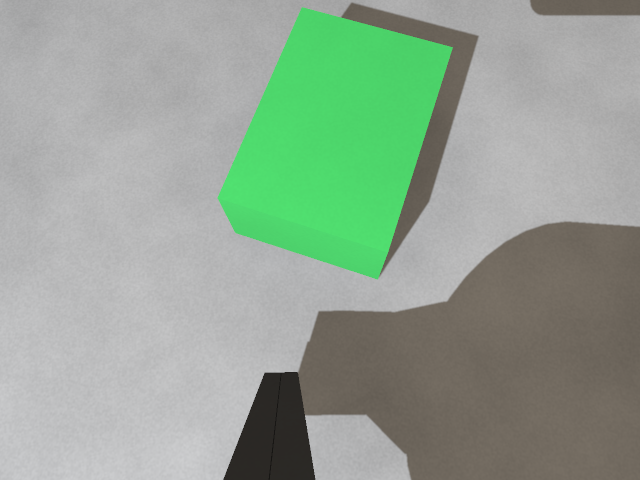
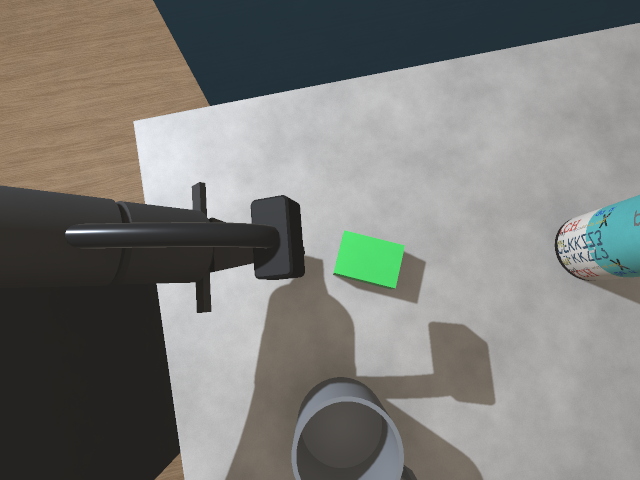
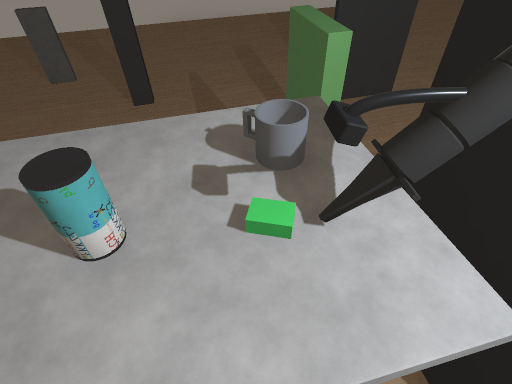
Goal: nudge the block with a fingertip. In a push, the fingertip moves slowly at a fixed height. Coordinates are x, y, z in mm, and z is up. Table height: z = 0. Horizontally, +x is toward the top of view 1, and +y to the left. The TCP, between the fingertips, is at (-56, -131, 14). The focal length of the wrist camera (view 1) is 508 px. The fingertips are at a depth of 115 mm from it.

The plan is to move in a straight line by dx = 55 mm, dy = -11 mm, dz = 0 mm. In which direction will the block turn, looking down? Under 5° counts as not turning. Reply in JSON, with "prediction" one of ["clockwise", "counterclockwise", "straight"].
{"prediction": "straight"}
